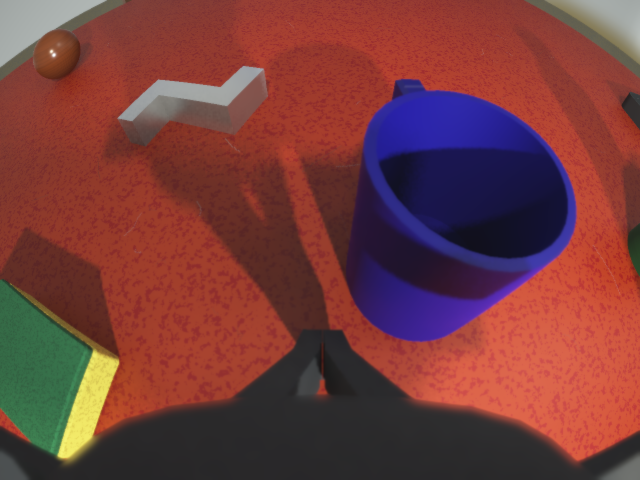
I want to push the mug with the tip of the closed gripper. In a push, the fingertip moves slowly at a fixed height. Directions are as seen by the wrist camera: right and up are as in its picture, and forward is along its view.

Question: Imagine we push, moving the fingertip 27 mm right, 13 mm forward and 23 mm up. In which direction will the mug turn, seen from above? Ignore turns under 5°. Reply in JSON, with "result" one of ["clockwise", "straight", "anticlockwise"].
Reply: {"result": "straight"}

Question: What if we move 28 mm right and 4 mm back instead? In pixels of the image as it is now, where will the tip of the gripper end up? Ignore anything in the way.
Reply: (391, 348)
